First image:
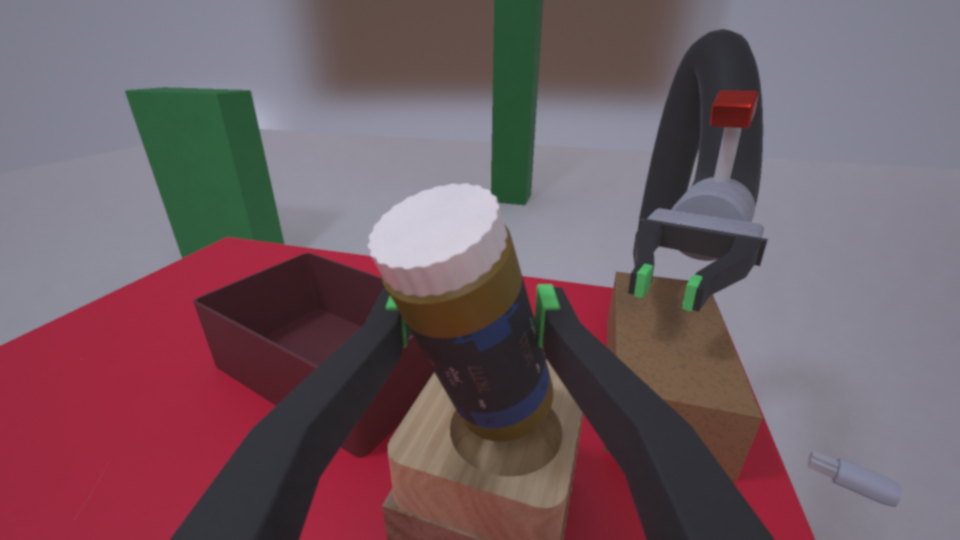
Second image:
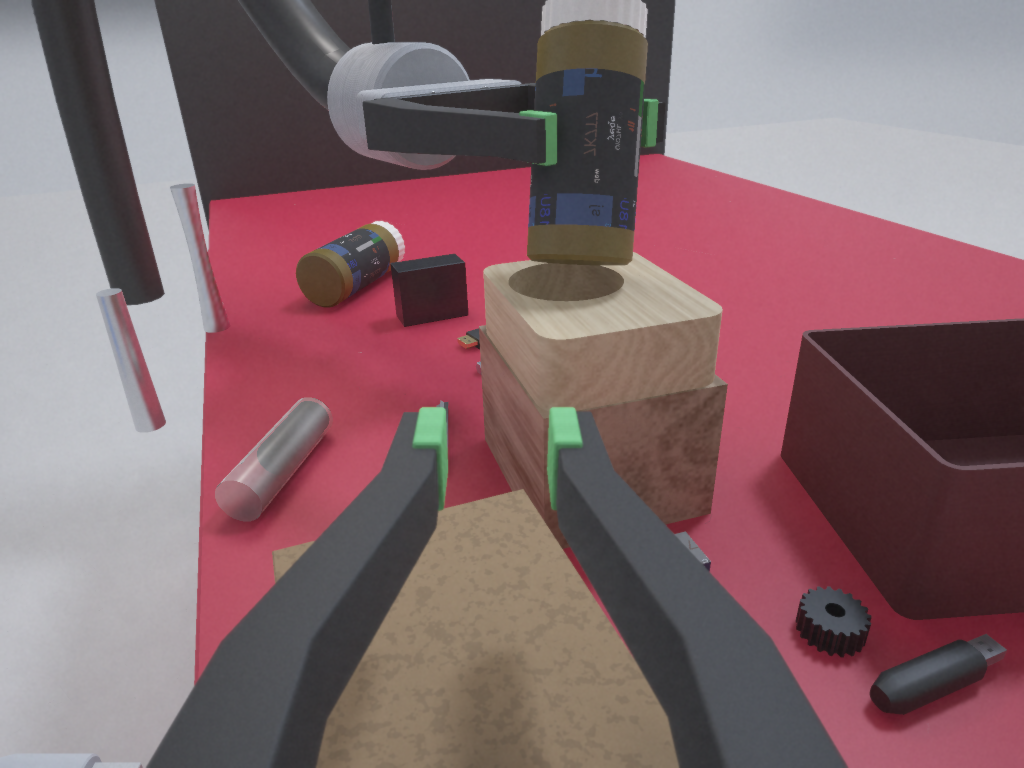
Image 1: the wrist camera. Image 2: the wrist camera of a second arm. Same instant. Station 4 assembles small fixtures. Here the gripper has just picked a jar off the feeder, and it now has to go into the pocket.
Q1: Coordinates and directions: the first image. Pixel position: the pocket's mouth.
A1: (505, 427)
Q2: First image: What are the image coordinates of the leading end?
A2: (505, 396)
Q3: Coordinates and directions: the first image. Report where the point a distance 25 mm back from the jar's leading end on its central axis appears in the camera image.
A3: (493, 367)
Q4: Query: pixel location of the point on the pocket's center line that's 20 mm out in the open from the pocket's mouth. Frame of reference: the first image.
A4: (507, 395)
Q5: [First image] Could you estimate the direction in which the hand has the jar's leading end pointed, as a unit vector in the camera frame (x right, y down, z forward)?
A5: [0.26, 0.72, 0.64]
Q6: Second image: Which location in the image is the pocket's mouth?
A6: (565, 280)
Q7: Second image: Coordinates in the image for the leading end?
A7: (578, 262)
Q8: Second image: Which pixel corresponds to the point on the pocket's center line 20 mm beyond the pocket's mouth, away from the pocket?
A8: (566, 238)
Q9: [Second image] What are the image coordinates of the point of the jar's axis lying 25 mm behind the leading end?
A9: (582, 206)
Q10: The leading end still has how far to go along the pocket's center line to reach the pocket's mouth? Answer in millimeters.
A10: 10.9 mm
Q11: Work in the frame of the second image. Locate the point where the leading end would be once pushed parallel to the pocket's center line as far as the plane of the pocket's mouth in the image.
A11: (578, 285)
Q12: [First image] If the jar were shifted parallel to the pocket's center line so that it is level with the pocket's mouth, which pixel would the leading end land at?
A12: (504, 412)
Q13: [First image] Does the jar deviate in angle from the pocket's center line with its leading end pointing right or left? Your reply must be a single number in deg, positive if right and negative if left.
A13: 14
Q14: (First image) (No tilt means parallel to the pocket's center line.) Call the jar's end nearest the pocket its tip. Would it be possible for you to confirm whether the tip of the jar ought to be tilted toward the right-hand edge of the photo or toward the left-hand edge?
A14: It ought to be tilted toward the left-hand edge.
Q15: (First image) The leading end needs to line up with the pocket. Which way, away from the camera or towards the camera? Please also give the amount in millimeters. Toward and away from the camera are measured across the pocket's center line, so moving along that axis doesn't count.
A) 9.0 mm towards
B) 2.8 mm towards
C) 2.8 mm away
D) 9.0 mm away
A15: A
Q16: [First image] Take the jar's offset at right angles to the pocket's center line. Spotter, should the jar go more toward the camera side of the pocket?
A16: Yes
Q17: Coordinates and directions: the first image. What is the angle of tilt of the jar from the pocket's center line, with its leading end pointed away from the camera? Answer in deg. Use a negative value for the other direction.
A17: 16
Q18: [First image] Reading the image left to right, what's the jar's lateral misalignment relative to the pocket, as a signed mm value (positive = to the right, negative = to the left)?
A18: -0.8 mm
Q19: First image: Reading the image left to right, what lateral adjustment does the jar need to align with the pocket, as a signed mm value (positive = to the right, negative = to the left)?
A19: +0.8 mm
